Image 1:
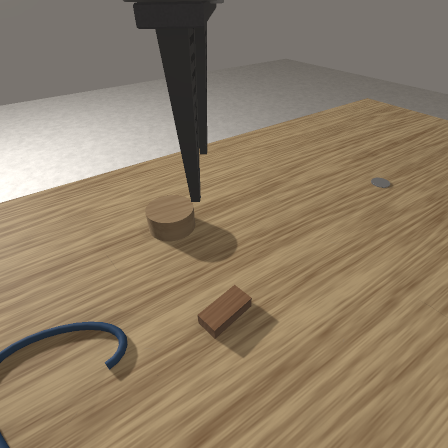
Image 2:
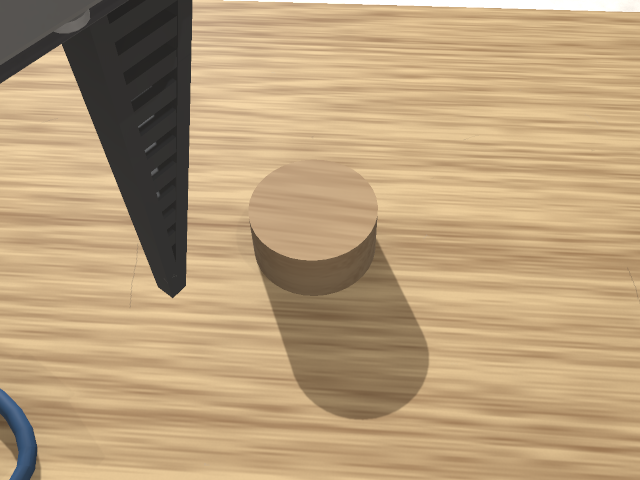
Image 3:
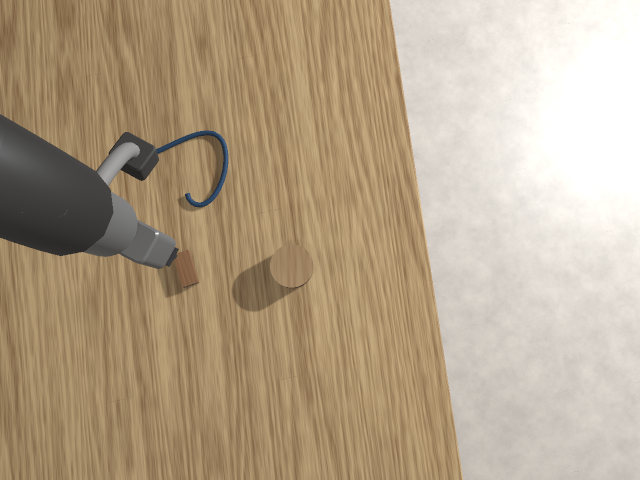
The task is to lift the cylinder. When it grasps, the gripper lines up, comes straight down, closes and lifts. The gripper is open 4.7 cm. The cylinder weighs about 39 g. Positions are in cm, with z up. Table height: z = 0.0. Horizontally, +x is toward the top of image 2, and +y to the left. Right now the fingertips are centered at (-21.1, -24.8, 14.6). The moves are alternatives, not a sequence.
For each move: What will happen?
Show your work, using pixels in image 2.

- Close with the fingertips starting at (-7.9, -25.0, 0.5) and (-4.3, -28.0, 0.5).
Open fingertips: (228, 246) and (296, 183)
Their height above the table: 0.5 cm
Way in: clear.
The fingers overlap it by 2.2 cm from their tips.
They only catch its edge, so the first finger pushes it aside.
Answer: A finger catches its edge, and pushes it aside.

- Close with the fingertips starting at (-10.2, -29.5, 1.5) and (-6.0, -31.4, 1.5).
Open fingertips: (327, 275) and (370, 196)
Their height above the table: 1.5 cm
Way in: a finger hits the cylinder at (321, 259).
Answer: A finger hits the cylinder on the way in.
